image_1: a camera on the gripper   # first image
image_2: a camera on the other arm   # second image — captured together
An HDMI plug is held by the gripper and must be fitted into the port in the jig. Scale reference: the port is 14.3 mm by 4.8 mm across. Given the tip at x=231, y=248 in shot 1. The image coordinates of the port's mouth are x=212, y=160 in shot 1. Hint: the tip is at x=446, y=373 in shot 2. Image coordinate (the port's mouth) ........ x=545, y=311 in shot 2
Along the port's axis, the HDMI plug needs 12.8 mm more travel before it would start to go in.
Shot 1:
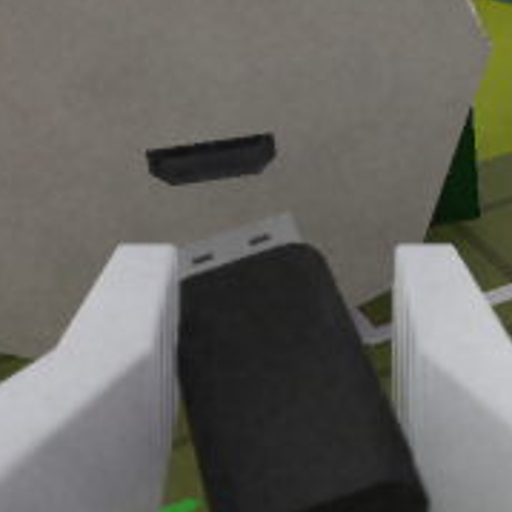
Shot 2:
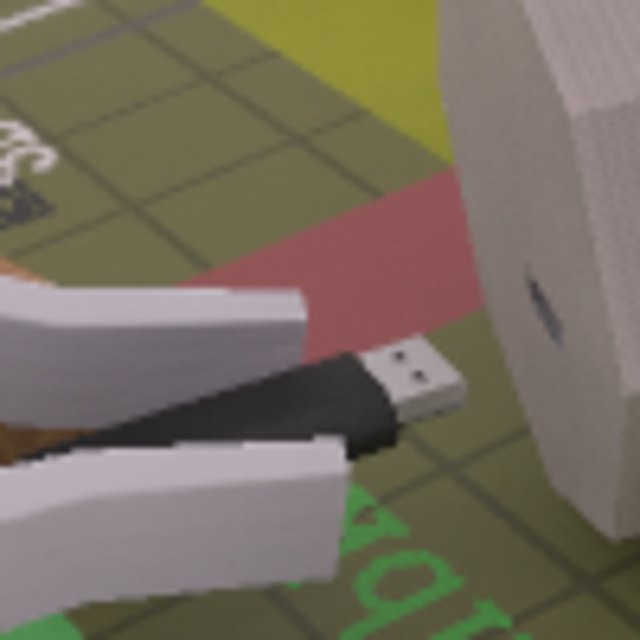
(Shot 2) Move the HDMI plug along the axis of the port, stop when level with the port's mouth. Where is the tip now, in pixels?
x=551, y=348

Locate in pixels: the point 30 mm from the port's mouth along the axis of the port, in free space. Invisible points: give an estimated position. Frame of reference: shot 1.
x=215, y=298

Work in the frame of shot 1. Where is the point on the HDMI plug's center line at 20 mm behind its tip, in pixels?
x=263, y=345

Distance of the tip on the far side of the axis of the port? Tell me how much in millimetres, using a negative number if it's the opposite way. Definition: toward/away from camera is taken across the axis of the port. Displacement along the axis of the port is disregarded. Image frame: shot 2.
1.4

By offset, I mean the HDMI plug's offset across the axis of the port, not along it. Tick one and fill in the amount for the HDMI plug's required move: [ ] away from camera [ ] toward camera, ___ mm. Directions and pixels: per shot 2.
Toward camera, 1.4 mm

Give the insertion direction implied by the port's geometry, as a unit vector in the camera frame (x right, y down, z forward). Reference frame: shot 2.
[0.97, -0.23, 0.12]

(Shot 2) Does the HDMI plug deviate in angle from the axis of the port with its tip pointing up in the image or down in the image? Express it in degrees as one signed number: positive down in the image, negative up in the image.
-4

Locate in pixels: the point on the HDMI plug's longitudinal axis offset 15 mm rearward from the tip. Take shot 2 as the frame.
x=325, y=412

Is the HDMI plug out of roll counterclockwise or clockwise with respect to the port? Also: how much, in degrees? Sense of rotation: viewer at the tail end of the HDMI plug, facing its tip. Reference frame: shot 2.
8 degrees counterclockwise

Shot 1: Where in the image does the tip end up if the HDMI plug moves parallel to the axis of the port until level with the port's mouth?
x=229, y=194

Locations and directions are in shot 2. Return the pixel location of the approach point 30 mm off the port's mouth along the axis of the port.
x=294, y=371

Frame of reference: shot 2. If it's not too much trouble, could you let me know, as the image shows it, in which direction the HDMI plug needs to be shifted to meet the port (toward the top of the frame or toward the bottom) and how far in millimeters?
Toward the top of the frame, 4.3 mm

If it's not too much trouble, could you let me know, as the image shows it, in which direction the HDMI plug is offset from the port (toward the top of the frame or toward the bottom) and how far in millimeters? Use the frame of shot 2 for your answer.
Toward the bottom of the frame, 4.3 mm

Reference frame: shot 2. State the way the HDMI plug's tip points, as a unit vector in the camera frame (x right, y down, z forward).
[0.93, -0.29, 0.24]

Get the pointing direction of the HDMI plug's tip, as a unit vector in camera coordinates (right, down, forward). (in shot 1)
[-0.18, -0.50, 0.84]

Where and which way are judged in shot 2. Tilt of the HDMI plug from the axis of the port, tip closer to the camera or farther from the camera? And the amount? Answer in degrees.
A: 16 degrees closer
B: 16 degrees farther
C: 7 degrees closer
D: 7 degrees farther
D

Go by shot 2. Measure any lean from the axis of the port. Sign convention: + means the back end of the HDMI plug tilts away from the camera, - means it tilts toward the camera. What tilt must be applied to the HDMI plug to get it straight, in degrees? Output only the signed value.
+7

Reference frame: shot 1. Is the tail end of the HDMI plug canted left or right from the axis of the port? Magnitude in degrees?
8 degrees right

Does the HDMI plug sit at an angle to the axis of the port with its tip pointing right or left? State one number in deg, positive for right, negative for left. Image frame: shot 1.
-8
